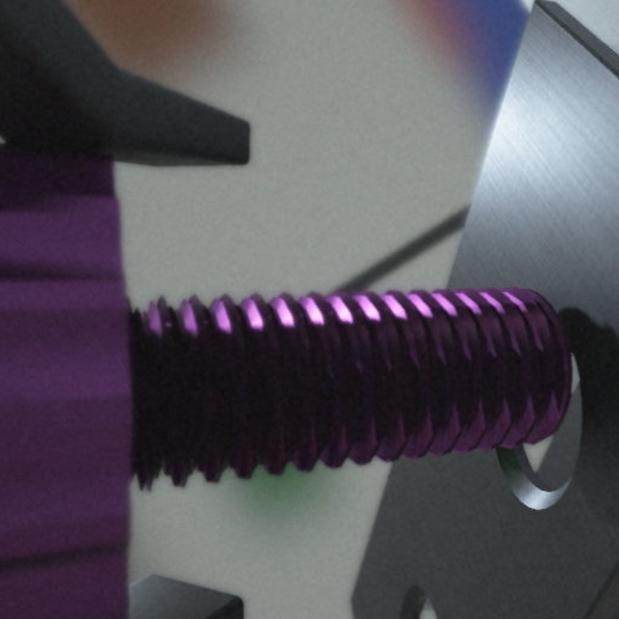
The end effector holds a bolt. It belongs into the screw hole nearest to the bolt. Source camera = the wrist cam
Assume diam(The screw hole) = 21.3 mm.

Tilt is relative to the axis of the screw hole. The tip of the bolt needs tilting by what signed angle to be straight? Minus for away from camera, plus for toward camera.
+7°
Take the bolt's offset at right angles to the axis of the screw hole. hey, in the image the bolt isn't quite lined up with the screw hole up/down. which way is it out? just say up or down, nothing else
up
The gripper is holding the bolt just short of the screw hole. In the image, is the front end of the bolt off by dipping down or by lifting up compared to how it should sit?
up
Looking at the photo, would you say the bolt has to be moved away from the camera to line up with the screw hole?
Yes
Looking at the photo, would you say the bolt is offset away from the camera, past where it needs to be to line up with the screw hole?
No
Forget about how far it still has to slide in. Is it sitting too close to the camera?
Yes
